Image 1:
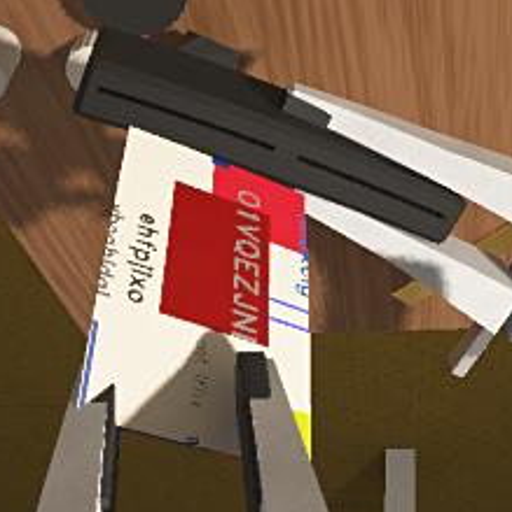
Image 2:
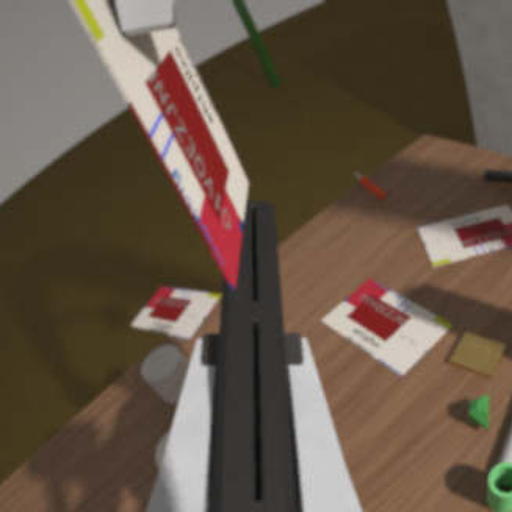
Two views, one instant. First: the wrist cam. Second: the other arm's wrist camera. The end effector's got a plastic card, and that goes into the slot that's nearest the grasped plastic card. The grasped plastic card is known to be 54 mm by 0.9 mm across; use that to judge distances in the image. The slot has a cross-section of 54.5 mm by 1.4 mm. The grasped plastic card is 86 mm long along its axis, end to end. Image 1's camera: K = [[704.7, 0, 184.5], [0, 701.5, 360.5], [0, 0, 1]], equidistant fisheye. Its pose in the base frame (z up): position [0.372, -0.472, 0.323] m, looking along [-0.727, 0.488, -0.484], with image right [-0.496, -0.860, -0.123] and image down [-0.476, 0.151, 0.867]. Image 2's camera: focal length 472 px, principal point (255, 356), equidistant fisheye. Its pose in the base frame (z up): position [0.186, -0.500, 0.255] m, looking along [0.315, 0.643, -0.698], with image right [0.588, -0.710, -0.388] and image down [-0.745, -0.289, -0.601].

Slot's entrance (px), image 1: (187, 118)
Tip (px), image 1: (220, 161)
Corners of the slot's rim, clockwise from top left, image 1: (101, 88), (271, 146), (269, 150), (100, 92)
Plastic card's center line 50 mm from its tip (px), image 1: (210, 307)
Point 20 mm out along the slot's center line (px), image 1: (189, 144)
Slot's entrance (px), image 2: (254, 246)
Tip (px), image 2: (241, 229)
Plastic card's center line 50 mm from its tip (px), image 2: (169, 84)
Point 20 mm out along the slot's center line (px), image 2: (254, 196)
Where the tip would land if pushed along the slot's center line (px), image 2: (242, 266)
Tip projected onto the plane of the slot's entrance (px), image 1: (216, 142)

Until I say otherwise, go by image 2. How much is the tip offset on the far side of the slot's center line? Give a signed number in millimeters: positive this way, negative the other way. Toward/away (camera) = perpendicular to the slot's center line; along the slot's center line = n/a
-11

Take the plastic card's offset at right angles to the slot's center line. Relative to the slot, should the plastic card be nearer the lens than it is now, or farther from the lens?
Farther

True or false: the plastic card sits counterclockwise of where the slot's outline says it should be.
False.

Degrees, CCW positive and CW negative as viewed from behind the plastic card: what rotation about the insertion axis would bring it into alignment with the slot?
4°

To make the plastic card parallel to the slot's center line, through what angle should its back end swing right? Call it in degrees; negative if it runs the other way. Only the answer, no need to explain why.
20

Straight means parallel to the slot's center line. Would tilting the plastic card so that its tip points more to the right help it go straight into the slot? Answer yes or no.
no

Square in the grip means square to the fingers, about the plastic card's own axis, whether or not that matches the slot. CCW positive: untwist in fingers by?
+25°

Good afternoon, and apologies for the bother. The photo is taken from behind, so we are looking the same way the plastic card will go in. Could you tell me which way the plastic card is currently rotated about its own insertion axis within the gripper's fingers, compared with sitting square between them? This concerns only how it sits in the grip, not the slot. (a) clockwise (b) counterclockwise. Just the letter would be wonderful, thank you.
a
